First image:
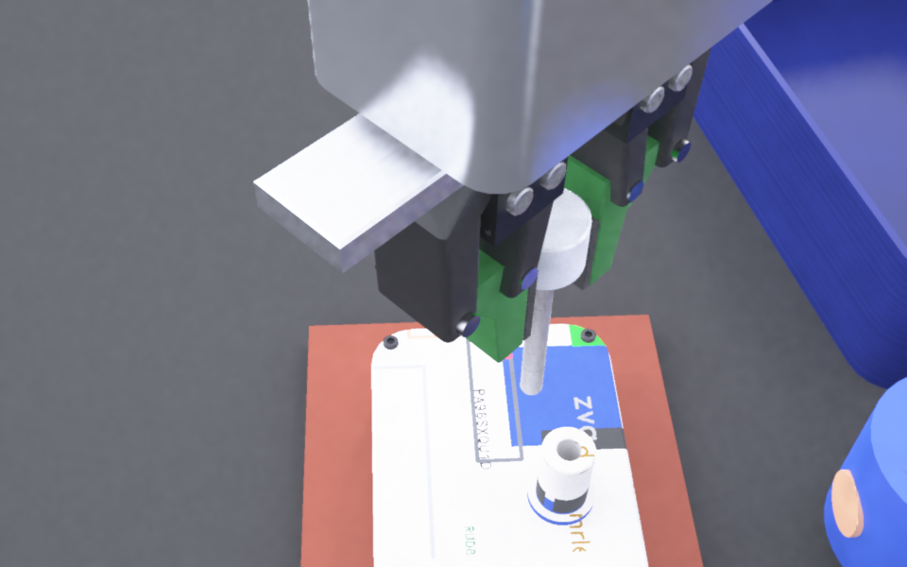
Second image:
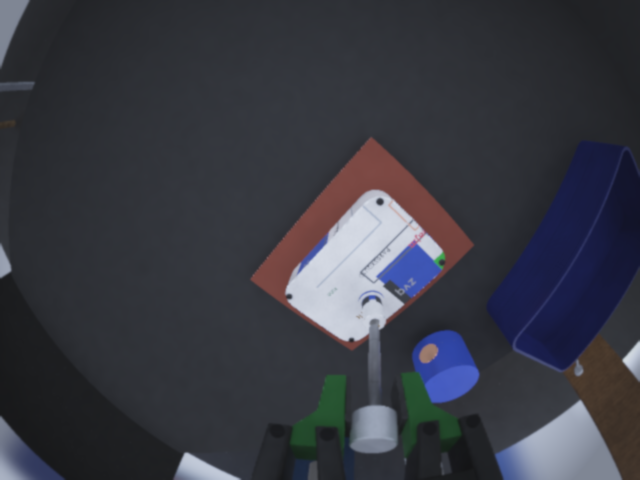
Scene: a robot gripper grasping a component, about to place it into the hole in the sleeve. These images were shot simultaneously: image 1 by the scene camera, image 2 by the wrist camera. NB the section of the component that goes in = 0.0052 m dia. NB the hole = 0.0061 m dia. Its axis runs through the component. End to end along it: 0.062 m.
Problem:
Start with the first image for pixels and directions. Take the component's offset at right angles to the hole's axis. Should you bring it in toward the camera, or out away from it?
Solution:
In toward the camera

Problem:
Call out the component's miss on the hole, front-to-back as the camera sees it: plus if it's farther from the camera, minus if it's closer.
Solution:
+4 mm

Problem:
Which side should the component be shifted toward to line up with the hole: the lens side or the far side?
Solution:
the lens side

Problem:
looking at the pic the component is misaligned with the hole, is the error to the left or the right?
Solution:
to the left

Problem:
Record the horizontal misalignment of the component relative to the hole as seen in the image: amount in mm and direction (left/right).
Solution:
11 mm left

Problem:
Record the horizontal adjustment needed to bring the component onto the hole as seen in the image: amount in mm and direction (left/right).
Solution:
11 mm right

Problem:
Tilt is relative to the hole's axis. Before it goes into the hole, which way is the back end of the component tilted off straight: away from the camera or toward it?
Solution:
The back end is tilted 4° toward the camera.

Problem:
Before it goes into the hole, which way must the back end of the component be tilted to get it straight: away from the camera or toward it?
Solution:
The back end must be tilted 4° away from the camera.
